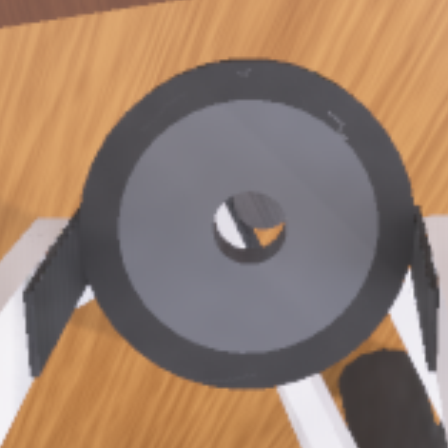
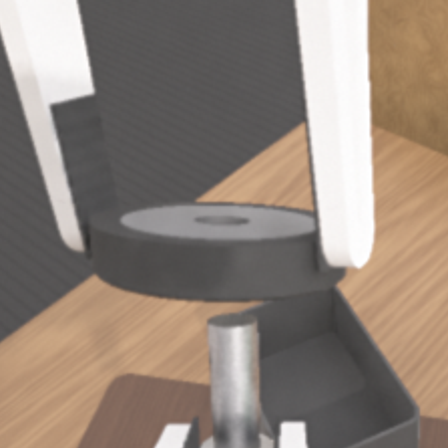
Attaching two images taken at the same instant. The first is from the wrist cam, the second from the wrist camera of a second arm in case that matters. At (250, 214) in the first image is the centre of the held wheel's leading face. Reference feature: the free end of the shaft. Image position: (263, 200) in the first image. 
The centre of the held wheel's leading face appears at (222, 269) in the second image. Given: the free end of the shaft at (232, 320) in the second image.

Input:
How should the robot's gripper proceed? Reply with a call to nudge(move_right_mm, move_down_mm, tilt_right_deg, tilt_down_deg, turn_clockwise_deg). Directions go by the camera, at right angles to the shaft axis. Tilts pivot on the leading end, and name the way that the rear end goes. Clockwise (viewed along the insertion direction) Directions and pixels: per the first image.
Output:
nudge(1.7, -0.1, -2, 1, 0)
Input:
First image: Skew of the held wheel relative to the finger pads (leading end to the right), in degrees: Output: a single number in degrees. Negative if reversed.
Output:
-4
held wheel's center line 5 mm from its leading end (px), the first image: (250, 221)
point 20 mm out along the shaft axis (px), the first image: (259, 229)
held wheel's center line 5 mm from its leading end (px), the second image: (222, 243)
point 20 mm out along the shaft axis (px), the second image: (228, 217)
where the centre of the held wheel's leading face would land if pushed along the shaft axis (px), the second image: (224, 319)
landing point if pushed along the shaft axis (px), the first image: (252, 201)
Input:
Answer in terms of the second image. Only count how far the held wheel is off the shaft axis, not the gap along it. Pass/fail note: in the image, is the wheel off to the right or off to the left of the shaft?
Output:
Off to the left
